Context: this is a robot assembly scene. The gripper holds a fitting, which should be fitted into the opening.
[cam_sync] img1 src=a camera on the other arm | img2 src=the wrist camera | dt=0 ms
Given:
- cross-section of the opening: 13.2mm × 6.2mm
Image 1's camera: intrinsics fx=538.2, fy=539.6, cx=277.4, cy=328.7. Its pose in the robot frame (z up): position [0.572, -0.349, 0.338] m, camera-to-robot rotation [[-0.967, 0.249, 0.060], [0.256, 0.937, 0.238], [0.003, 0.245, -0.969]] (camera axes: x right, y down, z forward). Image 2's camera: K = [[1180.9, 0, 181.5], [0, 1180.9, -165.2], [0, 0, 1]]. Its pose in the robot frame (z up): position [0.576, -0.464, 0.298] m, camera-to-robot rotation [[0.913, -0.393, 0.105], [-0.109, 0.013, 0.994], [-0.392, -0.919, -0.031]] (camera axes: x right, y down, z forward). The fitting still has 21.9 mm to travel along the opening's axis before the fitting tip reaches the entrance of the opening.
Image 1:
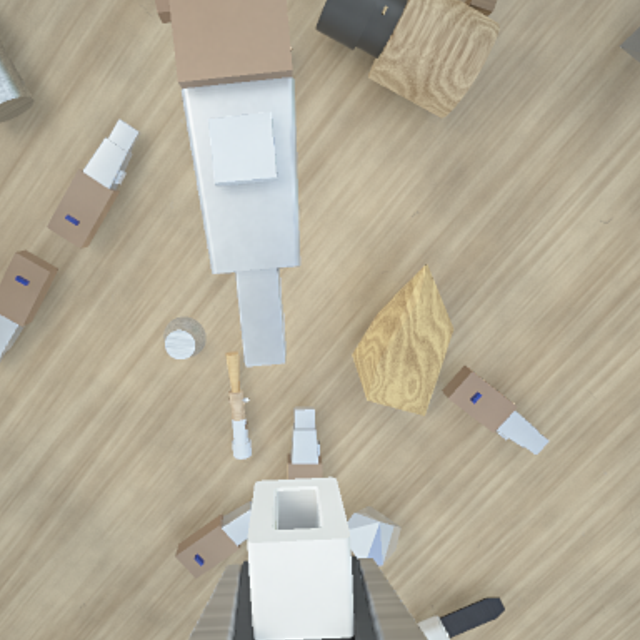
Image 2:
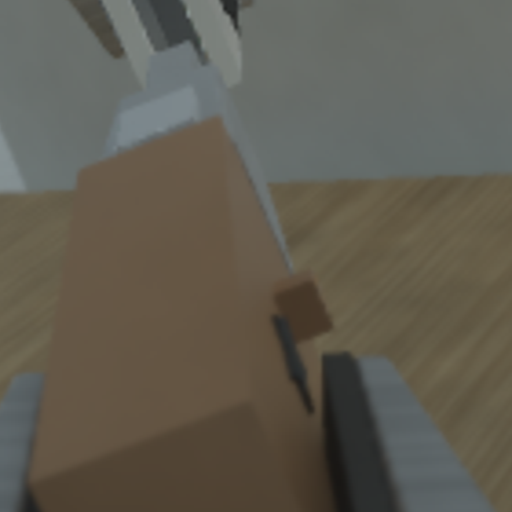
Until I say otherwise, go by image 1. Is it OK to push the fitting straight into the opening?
Not yet. Tilt the fitting's back end 2 deg to the right, pivoting on its tip. Move the fitting 3 mm to the right. Then guide it straight in.
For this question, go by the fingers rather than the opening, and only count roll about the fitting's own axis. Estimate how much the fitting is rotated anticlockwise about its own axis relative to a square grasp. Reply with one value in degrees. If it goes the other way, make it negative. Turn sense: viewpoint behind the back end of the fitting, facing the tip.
20
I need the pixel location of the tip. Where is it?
(267, 357)
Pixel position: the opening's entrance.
(296, 506)
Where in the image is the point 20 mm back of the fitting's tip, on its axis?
(253, 214)
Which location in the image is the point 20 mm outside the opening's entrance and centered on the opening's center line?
(289, 370)
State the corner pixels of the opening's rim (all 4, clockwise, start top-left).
(276, 488), (315, 486), (321, 526), (274, 528)
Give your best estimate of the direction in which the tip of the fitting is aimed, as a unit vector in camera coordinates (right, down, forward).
[0.09, 0.99, 0.11]
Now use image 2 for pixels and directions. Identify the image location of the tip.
(189, 93)
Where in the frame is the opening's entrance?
(170, 33)
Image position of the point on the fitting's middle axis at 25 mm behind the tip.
(194, 196)
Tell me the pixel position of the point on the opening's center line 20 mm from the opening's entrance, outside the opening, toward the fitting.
(165, 94)
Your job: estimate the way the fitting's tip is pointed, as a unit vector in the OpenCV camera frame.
[-0.01, -0.18, 0.98]
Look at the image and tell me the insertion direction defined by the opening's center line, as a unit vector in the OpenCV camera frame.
[0.02, -0.19, 0.98]
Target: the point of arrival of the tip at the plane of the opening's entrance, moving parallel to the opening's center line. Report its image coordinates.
(191, 27)
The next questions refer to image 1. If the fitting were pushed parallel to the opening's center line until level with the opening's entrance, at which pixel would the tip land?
(276, 506)
